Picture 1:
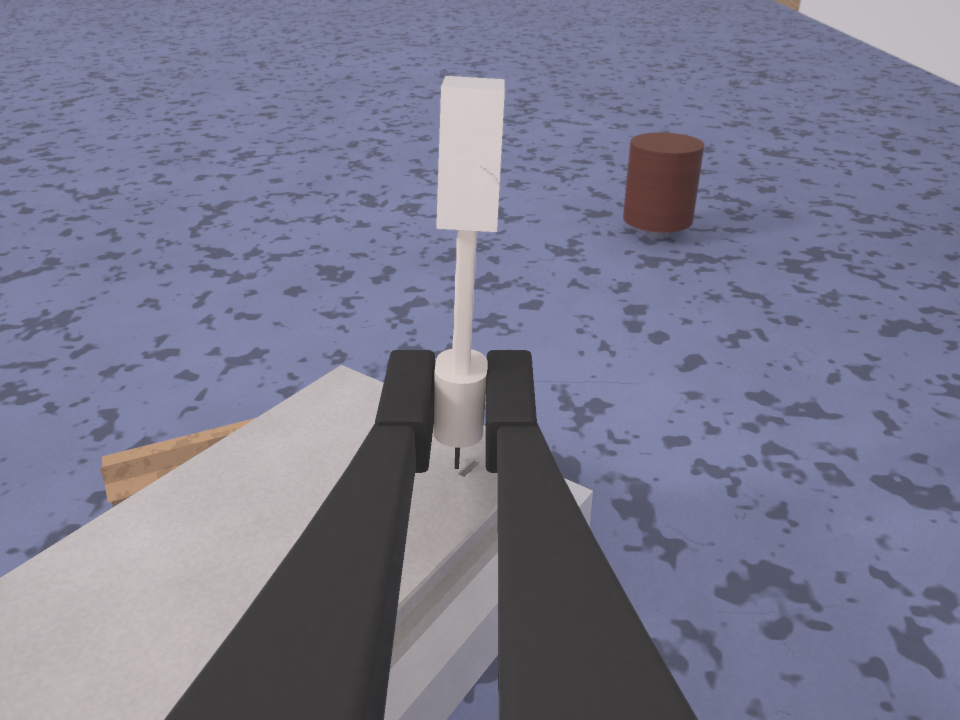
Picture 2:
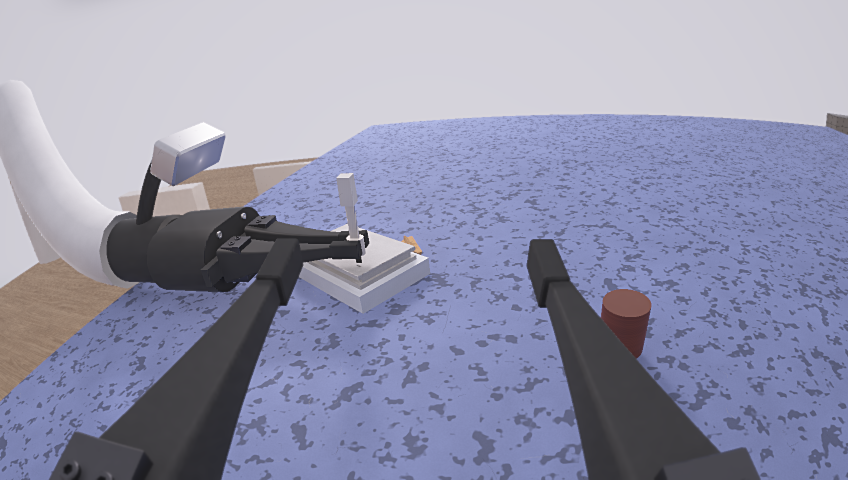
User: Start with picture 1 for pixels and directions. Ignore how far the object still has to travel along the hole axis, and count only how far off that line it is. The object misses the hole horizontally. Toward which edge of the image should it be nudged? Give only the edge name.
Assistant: right
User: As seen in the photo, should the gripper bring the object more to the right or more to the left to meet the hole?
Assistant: It should bring it more to the right.
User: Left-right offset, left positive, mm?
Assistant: 2.0 mm
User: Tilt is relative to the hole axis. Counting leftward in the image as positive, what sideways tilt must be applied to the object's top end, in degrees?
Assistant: 3.4°
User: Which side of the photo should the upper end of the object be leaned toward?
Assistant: The left.
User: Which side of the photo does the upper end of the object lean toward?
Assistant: The right.
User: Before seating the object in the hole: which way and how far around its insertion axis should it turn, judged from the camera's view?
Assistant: clockwise 34.0°
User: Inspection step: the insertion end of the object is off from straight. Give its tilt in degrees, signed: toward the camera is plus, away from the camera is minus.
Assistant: 2.5°
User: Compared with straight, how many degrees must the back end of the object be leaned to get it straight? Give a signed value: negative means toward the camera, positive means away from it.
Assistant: -2.5°
